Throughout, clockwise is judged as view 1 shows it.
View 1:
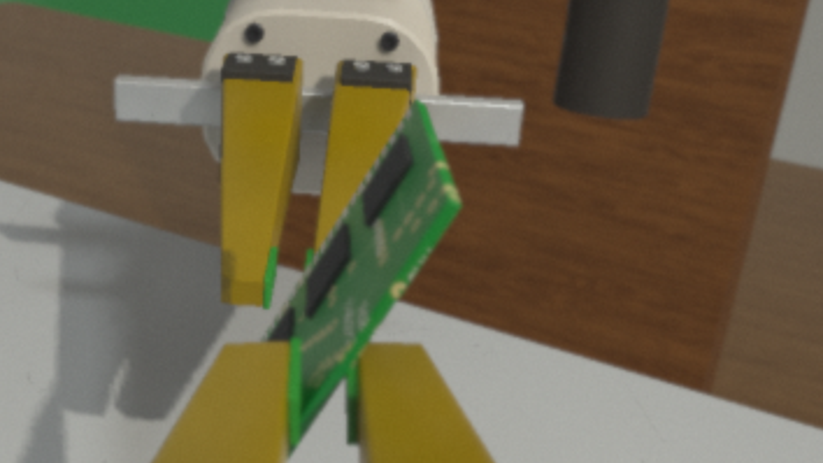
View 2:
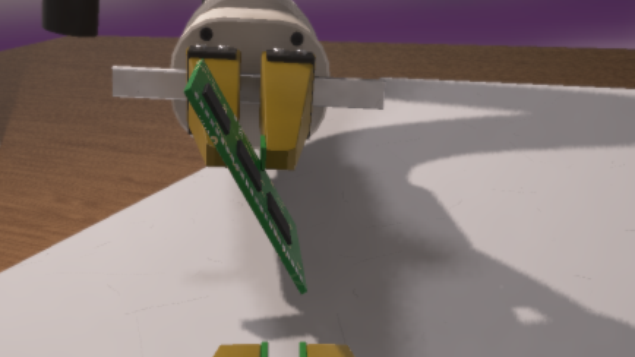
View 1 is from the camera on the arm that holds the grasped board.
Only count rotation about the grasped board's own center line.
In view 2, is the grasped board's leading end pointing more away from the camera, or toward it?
toward

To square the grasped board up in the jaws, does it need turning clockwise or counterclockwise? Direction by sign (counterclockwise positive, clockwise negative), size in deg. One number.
31

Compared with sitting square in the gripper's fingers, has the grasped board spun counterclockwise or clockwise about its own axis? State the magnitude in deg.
clockwise, 31°
